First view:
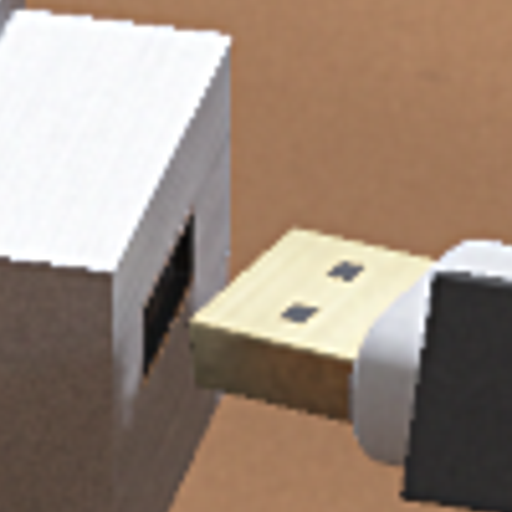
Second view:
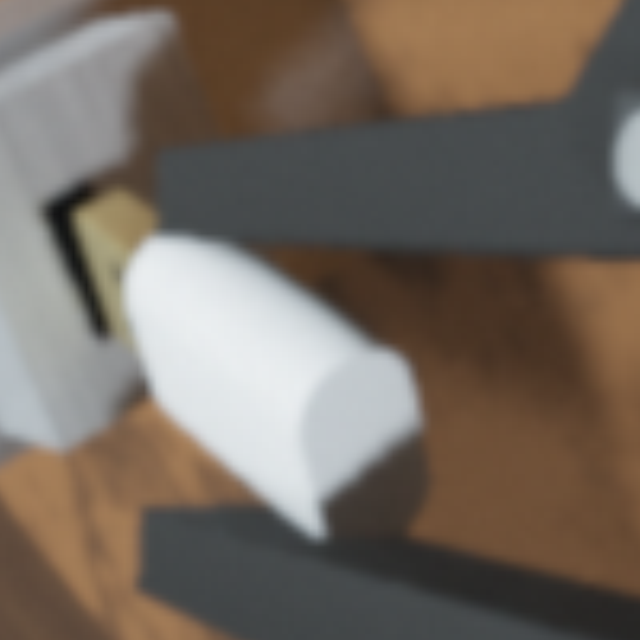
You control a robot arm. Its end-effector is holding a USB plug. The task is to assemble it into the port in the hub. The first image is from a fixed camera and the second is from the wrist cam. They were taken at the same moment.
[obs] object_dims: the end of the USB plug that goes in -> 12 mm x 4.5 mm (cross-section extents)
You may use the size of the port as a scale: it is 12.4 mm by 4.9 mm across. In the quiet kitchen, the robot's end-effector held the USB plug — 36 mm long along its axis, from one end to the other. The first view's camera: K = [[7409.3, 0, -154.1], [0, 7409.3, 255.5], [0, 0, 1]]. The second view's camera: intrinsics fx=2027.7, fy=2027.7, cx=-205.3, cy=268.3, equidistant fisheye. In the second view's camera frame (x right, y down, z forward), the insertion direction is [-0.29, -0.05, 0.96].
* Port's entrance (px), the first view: x=167, y=295
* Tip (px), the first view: x=242, y=305
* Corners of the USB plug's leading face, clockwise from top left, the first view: x=185, y=320, x=293, y=225, x=299, y=291, x=192, y=387
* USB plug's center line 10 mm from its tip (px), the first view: x=389, y=340
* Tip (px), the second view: x=117, y=262
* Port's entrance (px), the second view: x=92, y=261
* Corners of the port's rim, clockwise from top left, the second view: x=38, y=206, x=87, y=180, x=146, y=314, x=98, y=342
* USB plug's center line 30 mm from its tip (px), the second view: x=320, y=420
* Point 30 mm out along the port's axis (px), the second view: x=279, y=280
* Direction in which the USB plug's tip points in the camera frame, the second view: [-0.33, -0.36, 0.87]
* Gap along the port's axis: 4.5 mm
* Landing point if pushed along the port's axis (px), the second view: x=93, y=259
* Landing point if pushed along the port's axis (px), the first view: x=167, y=295
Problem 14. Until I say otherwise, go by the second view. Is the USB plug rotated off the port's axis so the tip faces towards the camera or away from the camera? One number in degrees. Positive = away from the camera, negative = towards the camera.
-5.5
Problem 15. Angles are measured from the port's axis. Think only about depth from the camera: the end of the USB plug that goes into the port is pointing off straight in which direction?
Toward the camera
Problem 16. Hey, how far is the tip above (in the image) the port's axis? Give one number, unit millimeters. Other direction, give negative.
0.2
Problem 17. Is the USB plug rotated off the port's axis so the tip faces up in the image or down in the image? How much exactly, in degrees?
Up, 18.1°
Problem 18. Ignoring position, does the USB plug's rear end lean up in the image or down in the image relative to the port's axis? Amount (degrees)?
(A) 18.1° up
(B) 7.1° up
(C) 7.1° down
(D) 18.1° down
D
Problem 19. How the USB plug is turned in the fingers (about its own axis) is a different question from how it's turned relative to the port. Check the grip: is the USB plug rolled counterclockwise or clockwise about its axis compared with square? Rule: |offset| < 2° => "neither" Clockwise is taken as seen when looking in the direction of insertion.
Counterclockwise
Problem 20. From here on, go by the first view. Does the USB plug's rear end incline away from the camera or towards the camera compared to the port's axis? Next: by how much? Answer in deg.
Towards, 18.2°
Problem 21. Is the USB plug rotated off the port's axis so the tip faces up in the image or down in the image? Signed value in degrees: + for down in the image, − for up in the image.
-5.1
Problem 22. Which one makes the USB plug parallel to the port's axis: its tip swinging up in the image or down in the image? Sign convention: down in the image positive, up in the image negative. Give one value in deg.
5.1
